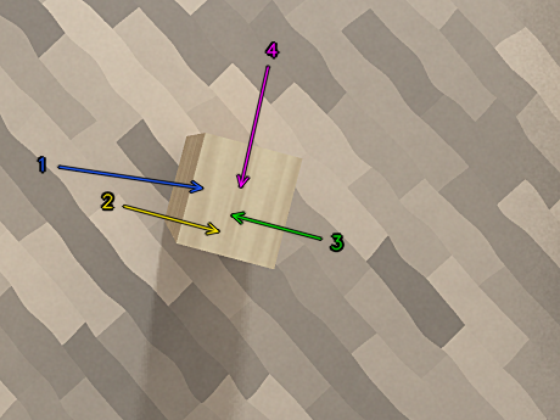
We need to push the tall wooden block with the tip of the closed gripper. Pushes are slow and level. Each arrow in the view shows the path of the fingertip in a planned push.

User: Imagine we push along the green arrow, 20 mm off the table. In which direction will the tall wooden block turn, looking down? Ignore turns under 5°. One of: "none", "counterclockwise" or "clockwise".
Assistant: clockwise
